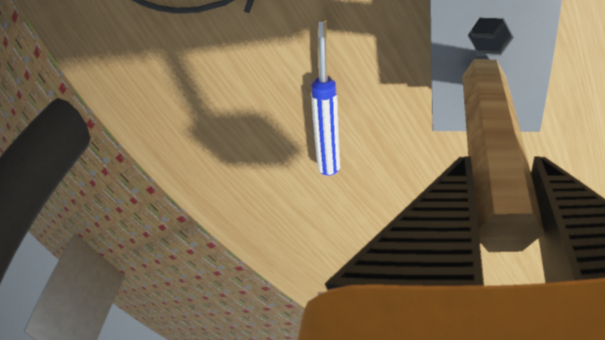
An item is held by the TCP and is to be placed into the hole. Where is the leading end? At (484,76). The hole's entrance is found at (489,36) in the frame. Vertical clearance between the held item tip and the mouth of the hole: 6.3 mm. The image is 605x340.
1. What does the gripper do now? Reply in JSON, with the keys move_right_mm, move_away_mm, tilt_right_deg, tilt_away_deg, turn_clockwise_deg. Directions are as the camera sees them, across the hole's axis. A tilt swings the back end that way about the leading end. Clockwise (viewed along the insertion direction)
{"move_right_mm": 6.9, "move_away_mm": -17.0, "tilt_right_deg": 0, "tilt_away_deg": 0, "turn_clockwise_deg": 0}

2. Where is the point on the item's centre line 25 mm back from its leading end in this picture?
(489,104)

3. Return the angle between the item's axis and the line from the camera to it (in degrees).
29°

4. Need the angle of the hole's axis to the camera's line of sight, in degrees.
23°

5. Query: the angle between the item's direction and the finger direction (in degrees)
0°

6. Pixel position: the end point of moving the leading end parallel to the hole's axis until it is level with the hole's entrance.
(483,70)

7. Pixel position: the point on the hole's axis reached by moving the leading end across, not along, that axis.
(491,42)
